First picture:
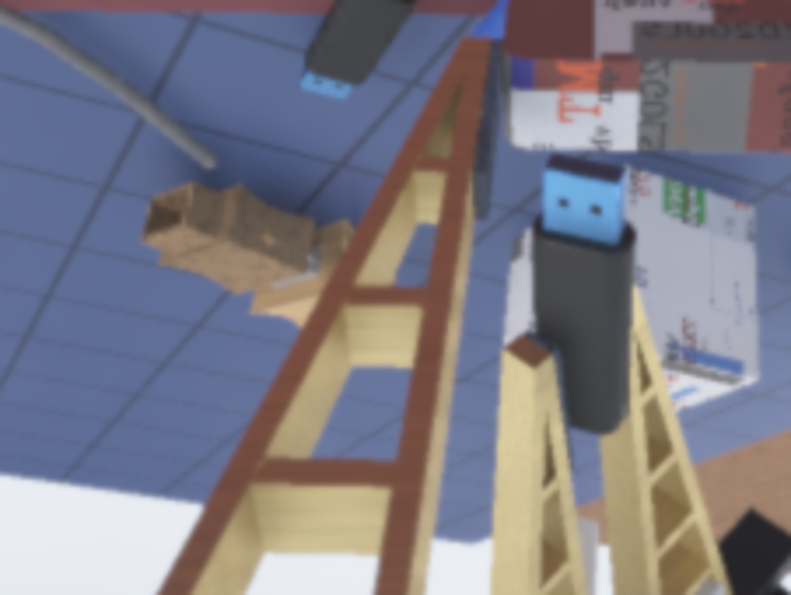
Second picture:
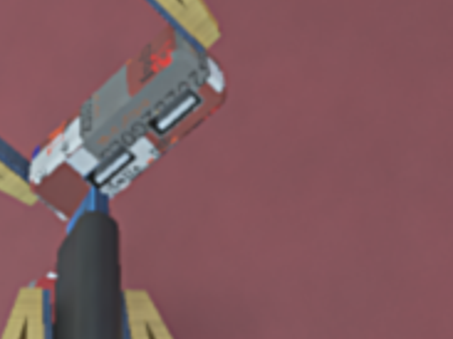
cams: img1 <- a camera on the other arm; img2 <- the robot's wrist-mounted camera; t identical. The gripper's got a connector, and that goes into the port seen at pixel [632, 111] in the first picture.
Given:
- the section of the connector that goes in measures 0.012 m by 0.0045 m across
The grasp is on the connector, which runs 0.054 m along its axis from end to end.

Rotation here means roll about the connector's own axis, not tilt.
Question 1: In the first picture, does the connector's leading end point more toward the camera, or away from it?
Toward
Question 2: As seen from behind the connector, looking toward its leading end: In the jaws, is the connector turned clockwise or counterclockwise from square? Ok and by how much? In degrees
Clockwise, 24.6 deg
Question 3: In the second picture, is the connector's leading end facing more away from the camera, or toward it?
Away
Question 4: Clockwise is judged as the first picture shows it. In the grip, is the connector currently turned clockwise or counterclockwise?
Counterclockwise
